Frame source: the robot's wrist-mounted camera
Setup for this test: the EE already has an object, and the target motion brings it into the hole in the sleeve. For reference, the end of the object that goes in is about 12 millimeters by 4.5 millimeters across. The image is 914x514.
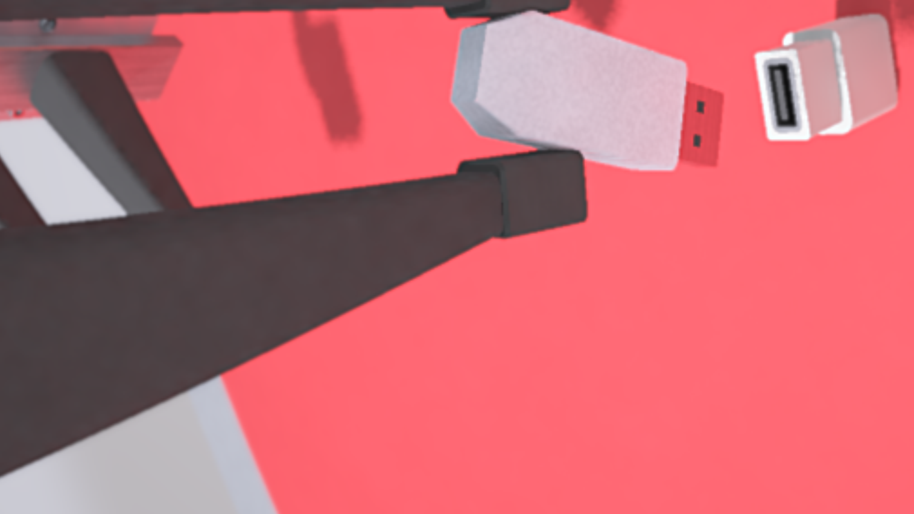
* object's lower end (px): (711,130)
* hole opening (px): (782,95)
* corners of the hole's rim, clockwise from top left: (767,64), (788,62), (797,126), (777,127)
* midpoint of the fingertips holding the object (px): (554,81)
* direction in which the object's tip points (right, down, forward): [0.77, 0.22, 0.60]
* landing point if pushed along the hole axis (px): (817,89)
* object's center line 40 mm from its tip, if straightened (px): (521,200)
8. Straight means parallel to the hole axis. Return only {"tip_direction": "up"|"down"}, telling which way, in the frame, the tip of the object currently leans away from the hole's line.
{"tip_direction": "down"}
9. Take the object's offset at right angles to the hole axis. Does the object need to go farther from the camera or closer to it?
Farther from the camera, by 8.2 mm.
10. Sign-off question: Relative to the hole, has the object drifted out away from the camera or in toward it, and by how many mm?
In toward the camera, 8.2 mm
